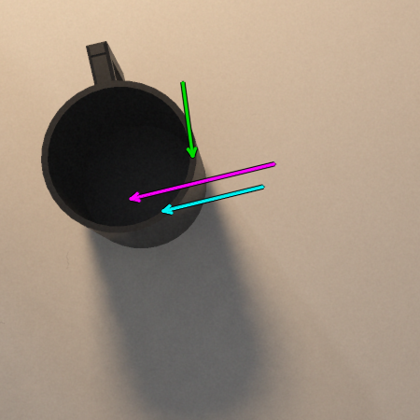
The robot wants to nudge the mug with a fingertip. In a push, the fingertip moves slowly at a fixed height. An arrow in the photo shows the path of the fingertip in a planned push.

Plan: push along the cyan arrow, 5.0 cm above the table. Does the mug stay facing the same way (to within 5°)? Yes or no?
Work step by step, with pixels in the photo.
The push goes from (262, 186) to (163, 210).
In the photo, it goes mostly left.
The center of mass is at (131, 163).
The push's line passes below the center of mass.
Pushing left, below the center of mass, turns it clockwise.
Answer: No
